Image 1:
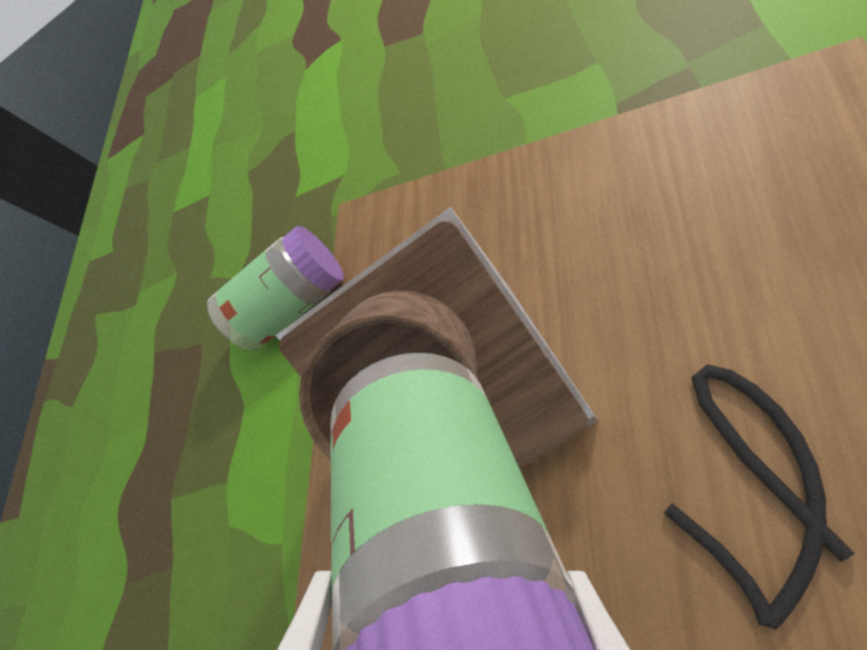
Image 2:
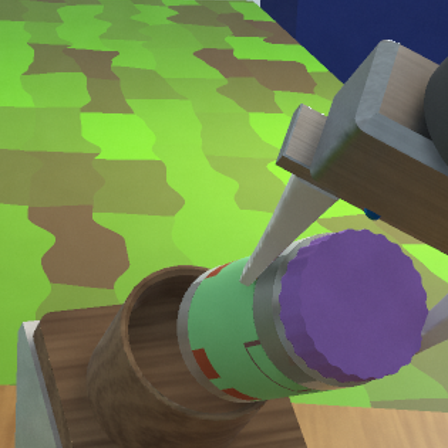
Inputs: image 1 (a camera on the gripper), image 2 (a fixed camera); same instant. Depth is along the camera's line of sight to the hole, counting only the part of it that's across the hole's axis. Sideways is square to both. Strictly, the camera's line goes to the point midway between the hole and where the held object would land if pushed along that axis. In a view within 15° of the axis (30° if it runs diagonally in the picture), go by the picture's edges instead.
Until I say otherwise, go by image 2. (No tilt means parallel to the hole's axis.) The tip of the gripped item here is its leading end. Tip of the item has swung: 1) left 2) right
1
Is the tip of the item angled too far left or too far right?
Too far left
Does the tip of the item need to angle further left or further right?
Further right
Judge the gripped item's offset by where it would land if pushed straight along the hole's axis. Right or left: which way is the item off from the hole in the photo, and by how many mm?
Right, 8 mm
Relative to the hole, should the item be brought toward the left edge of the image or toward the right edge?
It should be brought toward the left edge.
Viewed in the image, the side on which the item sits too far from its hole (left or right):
Right
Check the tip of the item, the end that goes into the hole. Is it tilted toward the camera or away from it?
Away from it
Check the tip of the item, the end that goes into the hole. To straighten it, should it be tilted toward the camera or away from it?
Toward the camera
